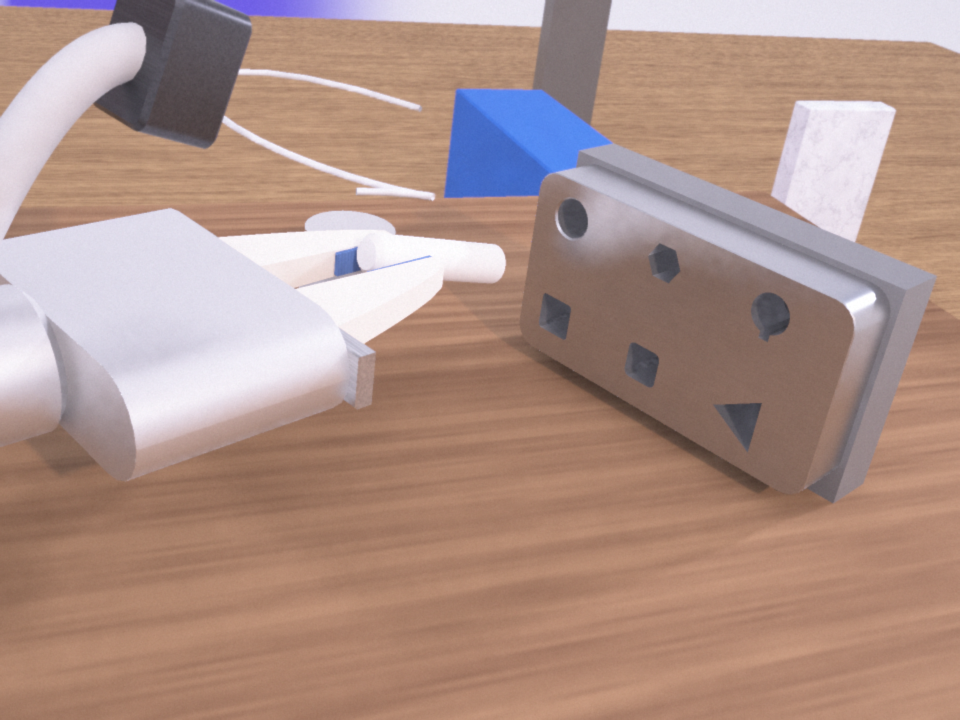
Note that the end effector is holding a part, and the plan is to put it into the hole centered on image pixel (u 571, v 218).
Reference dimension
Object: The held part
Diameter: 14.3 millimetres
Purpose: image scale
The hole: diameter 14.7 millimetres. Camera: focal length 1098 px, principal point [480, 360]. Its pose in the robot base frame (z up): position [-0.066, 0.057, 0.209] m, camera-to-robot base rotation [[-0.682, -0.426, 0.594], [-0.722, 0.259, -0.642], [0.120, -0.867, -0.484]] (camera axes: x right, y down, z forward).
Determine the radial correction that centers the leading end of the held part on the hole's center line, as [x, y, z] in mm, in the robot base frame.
[-14.3, 0.0, 19.1]
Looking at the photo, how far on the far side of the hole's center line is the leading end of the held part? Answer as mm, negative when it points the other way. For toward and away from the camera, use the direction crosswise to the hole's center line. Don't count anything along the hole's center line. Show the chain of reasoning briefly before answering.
Leading end at [495, 264], hole at [571, 218]
Gap along the axis ≈ 21.6 mm
Pushed straight in, it lands at [535, 252]
Its miss has a component of 43.1 px to the far side
Scale that way ≈ 1.93 px/mm
Offset = 43.1 / 1.93 = 22.3 mm
So: 22.3
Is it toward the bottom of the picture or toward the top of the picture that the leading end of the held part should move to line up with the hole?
up
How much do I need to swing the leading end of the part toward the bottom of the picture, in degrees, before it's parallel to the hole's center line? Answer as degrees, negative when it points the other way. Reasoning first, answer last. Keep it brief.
Leading end at [495, 264]
50 mm back along its center line: [390, 256]
If it were straight, that would be at [389, 294]
The difference has a component of 36.7 px toward the top of the picture
At about 2.99 px/mm, that's 36.7 / 2.99 = 12.3 mm
Its back end leans asin(12.3 / 50) = 14° that way, so its leading end points toward the bottom of the picture
So: -14
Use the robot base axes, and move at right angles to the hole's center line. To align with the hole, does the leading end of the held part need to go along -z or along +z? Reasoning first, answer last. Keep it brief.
Move toward the bottom of the picture ≈ -8.5 mm, along [-0.54, 0.00, -0.84]
Move to the far side ≈ -22.3 mm, along [0.84, 0.00, -0.54]
z: -8.5 × -0.84 + -22.3 × -0.54 = 19.2 mm
So: +z
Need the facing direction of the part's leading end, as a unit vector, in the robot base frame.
[-0.07, -0.97, -0.25]
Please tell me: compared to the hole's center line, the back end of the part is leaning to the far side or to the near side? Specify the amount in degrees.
near side, 4°
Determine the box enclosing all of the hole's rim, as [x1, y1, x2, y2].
[556, 198, 586, 238]
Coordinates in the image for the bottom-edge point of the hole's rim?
[576, 238]
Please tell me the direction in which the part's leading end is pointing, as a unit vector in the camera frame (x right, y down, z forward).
[0.71, -0.01, 0.70]
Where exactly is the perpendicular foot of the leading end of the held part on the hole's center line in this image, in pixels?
[530, 229]
